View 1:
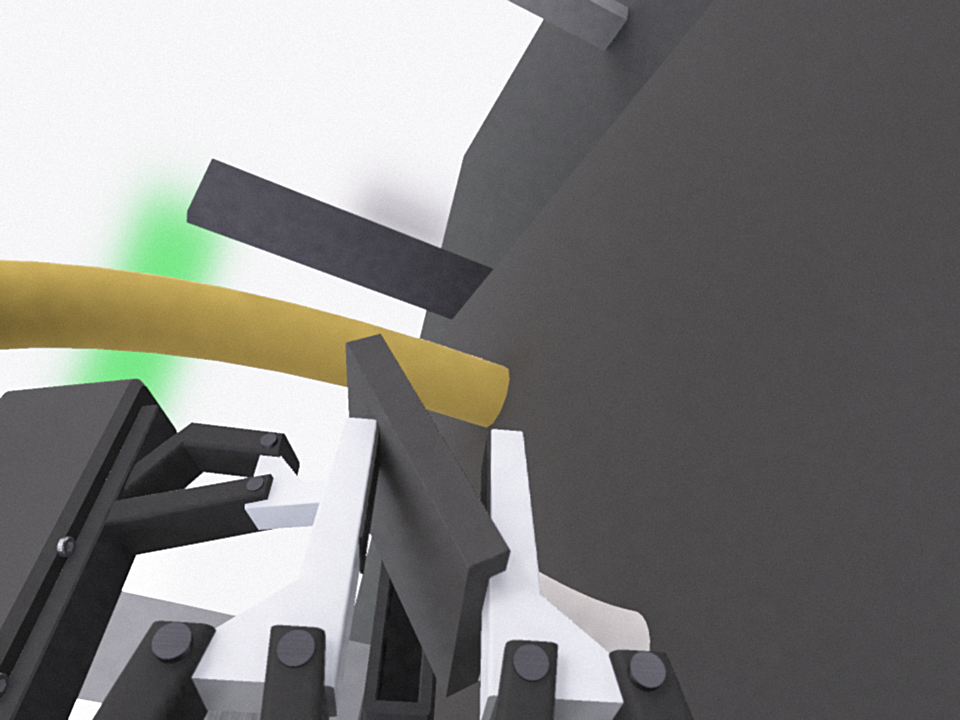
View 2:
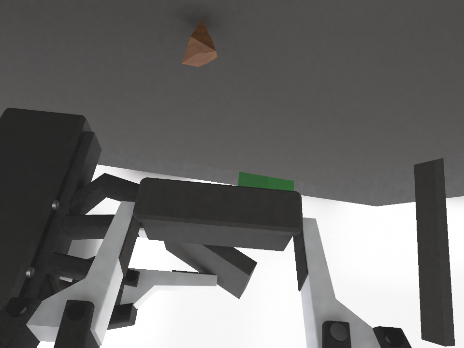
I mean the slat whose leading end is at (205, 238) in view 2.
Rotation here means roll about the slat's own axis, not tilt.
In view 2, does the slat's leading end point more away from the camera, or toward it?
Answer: Toward

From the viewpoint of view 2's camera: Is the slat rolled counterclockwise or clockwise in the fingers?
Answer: Clockwise

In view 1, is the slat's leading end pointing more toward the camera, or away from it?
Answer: Away

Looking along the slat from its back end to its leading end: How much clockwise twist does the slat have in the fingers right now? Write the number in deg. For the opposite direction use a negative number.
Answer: -29

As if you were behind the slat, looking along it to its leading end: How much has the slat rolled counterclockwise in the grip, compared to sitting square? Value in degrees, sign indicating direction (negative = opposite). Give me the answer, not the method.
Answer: 29

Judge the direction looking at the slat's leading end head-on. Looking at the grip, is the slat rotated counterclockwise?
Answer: No
